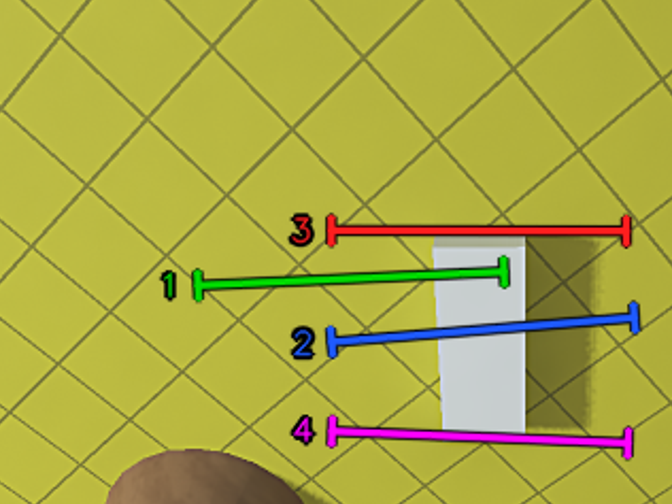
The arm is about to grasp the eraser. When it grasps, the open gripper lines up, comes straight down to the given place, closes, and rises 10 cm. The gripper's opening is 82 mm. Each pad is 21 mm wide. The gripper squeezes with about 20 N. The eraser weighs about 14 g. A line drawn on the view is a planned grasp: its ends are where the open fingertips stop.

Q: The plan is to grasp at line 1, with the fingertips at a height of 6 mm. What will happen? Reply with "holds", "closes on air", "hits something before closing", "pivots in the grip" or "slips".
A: hits something before closing
